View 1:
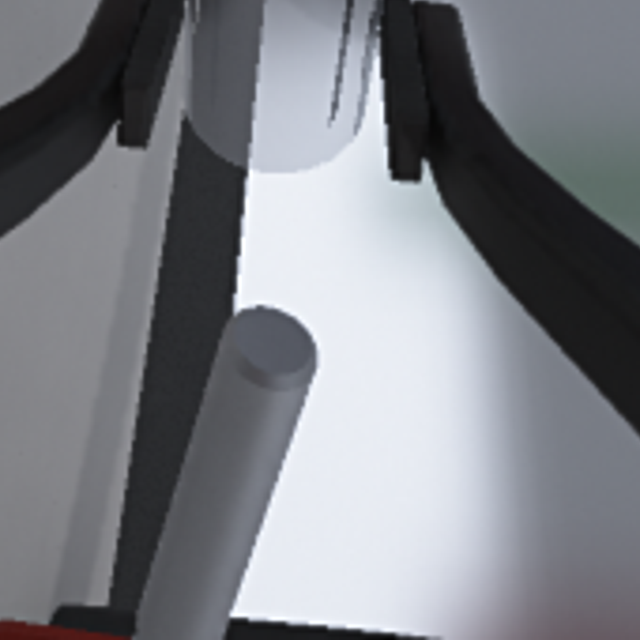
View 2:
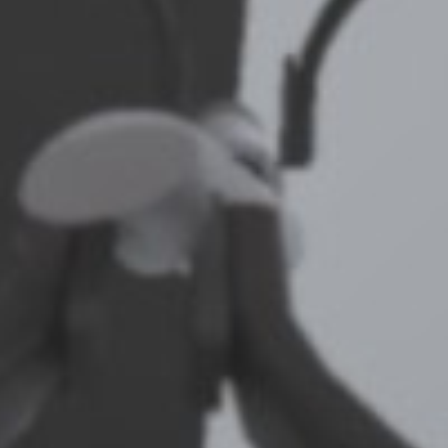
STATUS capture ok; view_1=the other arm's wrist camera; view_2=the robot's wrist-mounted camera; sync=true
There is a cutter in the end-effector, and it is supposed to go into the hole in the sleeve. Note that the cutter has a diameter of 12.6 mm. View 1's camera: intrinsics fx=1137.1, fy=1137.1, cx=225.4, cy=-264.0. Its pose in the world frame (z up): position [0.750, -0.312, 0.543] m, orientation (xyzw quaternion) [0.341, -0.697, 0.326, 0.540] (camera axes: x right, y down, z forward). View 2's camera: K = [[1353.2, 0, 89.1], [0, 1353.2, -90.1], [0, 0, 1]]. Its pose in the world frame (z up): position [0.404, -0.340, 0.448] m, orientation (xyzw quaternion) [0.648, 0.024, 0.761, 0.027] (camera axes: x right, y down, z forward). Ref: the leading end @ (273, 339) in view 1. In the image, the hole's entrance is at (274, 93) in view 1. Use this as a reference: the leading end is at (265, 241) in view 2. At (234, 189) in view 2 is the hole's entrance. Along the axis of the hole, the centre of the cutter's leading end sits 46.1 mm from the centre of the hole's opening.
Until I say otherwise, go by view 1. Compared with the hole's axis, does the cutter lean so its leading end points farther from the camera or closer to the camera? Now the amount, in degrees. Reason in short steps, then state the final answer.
Leading end at (273, 339)
50 mm back along its center line: (189, 595)
If it were straight, that would be at (252, 512)
The difference has a component of 98.2 px closer to the camera
At about 7.81 px/mm, that's 98.2 / 7.81 = 12.6 mm
Its back end leans asin(12.6 / 50) = 15° that way, so its leading end points farther from the camera
Answer: 15° farther
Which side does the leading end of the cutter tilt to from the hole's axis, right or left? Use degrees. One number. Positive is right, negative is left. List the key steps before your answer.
Leading end at (273, 339)
50 mm back along its center line: (189, 595)
If it were straight, that would be at (252, 512)
The difference has a component of 52.8 px left
At about 6.81 px/mm, that's 52.8 / 6.81 = 7.8 mm
Its back end leans asin(7.8 / 50) = 9° that way, so its leading end points right
Answer: 9
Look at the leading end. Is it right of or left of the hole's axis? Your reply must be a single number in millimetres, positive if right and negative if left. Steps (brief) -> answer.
Leading end at (273, 339), hole at (274, 93)
Gap along the axis ≈ 46.1 mm
Pushed straight in, it lands at (300, 107)
Its miss has a component of 27.9 px right
Scale that way ≈ 9.54 px/mm
Offset = 27.9 / 9.54 = 2.9 mm
Answer: 2.9
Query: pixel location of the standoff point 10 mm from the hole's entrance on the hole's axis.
(268, 152)
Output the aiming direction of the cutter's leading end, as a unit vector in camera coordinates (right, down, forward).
[0.22, -0.91, -0.34]
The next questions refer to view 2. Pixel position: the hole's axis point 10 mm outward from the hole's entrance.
(236, 200)
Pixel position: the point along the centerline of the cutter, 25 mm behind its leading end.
(251, 235)
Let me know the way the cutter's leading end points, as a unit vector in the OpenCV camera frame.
[0.20, 0.27, 0.94]
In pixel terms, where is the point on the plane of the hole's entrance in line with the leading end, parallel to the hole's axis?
(249, 183)
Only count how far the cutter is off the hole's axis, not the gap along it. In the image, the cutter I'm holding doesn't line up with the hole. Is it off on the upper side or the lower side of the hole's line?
upper
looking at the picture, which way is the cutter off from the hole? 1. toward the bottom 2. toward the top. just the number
2
